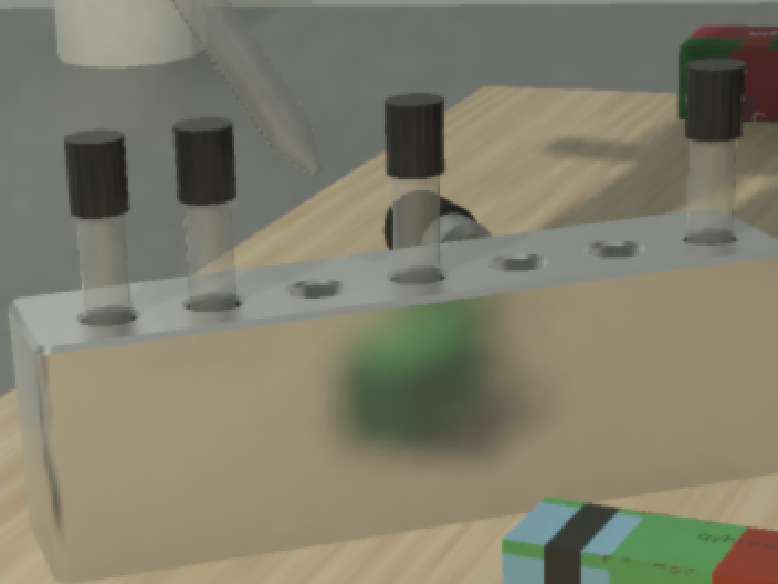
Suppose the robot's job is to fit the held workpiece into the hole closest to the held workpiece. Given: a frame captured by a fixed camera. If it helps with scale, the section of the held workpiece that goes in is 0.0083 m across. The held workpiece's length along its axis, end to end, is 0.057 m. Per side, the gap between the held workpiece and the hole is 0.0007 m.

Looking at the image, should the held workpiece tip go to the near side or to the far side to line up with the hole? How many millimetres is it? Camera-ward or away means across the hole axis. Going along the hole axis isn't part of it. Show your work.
Bottom at (316, 172), hole at (316, 288)
Gap along the axis ≈ 21.0 mm
Pushed straight in, it lands at (321, 288)
Its miss has a component of 0.3 px to the far side
Scale that way ≈ 1.67 px/mm
Offset = 0.3 / 1.67 = 0.2 mm
Final answer: 0.2 mm to the near side
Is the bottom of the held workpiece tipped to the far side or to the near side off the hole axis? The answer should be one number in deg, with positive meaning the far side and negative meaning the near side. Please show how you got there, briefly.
If it were straight, the held workpiece would be seen about 76° from end-on
It's seen about 88° from end-on
Its upper end leans 88 - 76 = 12° to the far side, so its bottom points to the near side
Final answer: -12
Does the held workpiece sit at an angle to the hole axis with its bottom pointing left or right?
Right
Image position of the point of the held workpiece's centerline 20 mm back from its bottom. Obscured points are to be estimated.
(251, 76)
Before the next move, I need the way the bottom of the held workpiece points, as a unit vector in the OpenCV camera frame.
[0.57, 0.81, 0.13]
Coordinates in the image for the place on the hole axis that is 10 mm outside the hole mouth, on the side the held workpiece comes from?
(314, 234)
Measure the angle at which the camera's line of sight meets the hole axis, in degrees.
73
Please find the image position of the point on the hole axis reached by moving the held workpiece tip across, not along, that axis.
(311, 172)
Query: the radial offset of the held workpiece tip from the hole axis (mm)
0.8
